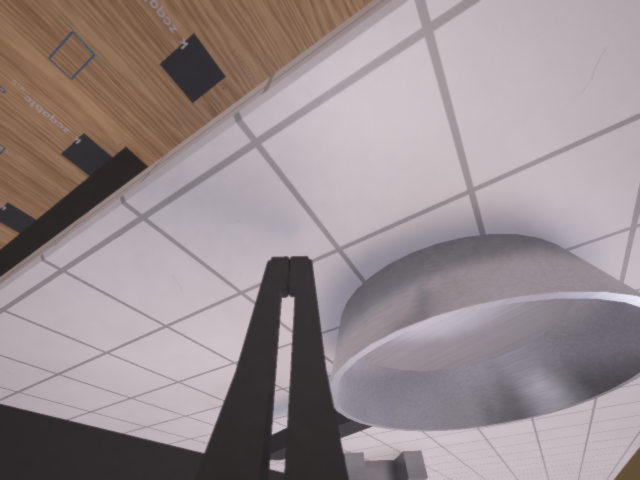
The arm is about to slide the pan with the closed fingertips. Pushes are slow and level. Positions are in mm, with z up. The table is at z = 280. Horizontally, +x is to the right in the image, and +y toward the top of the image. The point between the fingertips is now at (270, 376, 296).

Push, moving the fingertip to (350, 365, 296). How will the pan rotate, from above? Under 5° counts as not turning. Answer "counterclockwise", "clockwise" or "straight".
clockwise

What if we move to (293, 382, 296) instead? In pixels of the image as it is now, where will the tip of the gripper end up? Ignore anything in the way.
(349, 248)

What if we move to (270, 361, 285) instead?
(293, 266)

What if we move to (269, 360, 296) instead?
(290, 286)

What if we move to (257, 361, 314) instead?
(256, 323)
